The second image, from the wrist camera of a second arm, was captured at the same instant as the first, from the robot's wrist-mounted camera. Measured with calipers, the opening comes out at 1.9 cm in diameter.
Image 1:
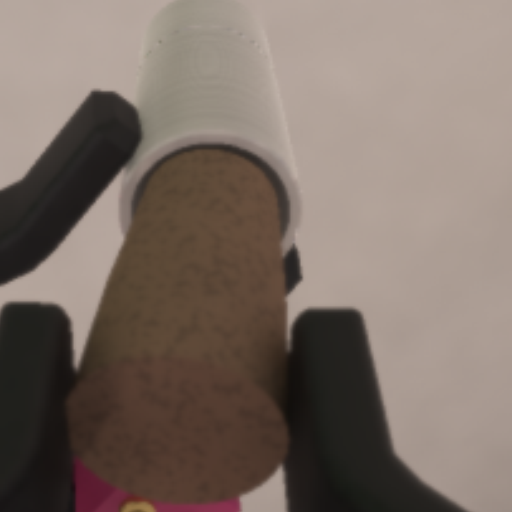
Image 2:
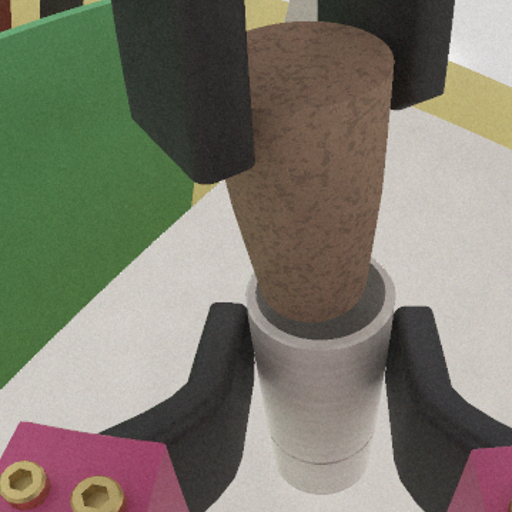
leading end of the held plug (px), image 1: (210, 207)
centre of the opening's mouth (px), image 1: (210, 215)
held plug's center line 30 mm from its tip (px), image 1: (180, 396)
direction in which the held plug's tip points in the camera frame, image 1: [0.13, -0.53, 0.84]
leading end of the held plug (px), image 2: (312, 277)
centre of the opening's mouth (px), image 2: (320, 289)
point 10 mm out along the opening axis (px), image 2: (320, 236)
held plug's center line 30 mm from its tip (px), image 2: (299, 99)
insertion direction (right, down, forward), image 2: [0.01, 0.80, 0.60]
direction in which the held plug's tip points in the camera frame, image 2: [0.05, 0.72, 0.70]
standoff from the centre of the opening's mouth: 1 mm
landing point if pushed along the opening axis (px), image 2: (313, 283)
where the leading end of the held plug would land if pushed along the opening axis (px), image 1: (210, 202)
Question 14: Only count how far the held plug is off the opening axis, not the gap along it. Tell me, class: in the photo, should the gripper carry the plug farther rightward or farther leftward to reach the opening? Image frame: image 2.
It should carry it farther rightward.
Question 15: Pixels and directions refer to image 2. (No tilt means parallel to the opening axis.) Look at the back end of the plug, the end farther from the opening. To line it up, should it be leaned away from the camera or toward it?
Away
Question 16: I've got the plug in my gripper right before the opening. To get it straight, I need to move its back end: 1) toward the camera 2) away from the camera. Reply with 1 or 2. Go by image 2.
2
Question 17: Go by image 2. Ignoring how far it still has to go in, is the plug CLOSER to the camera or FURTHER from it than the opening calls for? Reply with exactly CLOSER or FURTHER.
FURTHER
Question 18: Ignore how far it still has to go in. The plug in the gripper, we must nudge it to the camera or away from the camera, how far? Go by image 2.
To the camera, 1 mm.
